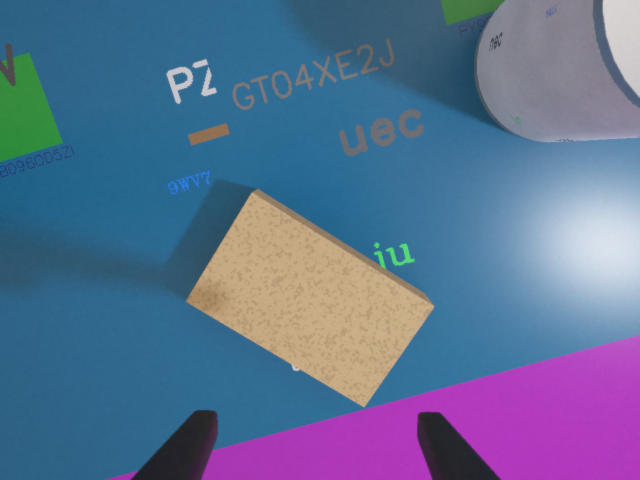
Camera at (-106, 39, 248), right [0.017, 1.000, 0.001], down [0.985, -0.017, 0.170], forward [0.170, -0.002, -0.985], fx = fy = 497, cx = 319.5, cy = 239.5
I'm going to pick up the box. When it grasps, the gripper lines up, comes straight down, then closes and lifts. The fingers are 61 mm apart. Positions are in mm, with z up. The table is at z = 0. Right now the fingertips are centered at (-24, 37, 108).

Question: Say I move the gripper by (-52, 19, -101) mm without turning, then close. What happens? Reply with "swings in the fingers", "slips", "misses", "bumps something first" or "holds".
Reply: bumps something first

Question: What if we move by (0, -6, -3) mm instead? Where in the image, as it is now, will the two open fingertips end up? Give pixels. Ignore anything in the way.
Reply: (200, 418) and (395, 419)

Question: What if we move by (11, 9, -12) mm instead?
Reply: (254, 434) and (436, 435)
